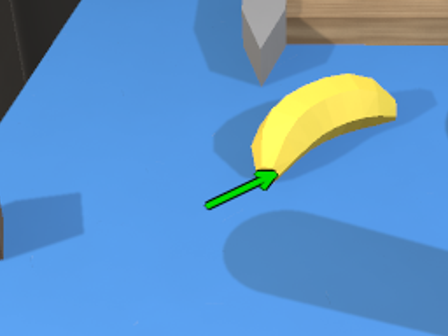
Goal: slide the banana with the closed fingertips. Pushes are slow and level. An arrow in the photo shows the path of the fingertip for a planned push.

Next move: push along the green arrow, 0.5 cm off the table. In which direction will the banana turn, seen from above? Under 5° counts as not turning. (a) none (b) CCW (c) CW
a
